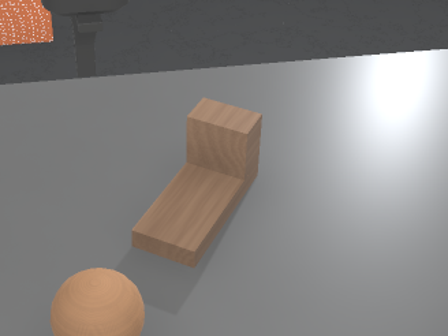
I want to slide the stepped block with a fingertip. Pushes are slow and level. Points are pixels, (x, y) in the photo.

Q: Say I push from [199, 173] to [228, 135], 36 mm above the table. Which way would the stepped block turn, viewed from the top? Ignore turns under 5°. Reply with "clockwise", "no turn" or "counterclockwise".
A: no turn
